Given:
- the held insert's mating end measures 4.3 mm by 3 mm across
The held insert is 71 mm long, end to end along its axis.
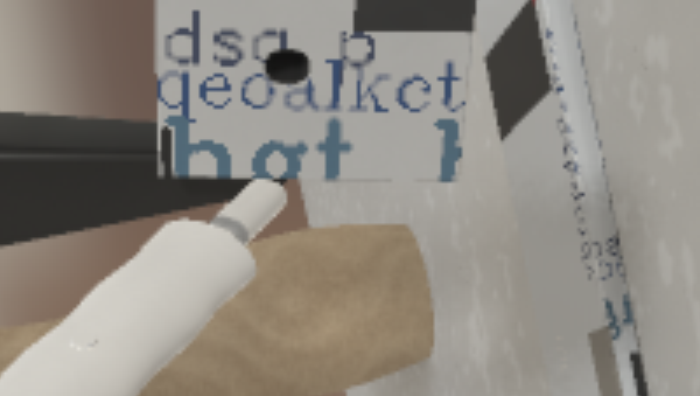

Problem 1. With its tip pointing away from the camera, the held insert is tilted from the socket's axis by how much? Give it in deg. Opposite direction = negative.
-6
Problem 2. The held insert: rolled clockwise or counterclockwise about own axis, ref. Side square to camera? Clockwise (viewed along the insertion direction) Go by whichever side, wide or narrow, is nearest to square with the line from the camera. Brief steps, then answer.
Across its tip, its midline runs from (251, 187) to (287, 198)
Square to the camera, that would run from (255, 177) to (283, 208)
So it's rolled about 35° counterclockwise
So: Counterclockwise
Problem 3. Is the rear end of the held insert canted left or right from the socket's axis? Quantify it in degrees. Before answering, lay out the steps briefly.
Tip at (269, 192)
30 mm back along its center line: (125, 331)
If it were straight, that would be at (260, 325)
The difference has a component of 136.2 px left
At about 11.12 px/mm, that's 136.2 / 11.12 = 12.2 mm
Its rear end leans asin(12.2 / 30) = 24° that way, so its tip points right
So: Left, 24°
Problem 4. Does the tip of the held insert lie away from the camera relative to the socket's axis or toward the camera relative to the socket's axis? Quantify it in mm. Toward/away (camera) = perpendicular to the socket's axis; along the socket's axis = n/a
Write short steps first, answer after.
Tip at (269, 192), socket at (287, 66)
Gap along the axis ≈ 8.9 mm
Pushed straight in, it lands at (271, 160)
Its miss has a component of 94.7 px away from the camera
Scale that way ≈ 9.29 px/mm
Offset = 94.7 / 9.29 = 10.2 mm
So: Away, 10.2 mm
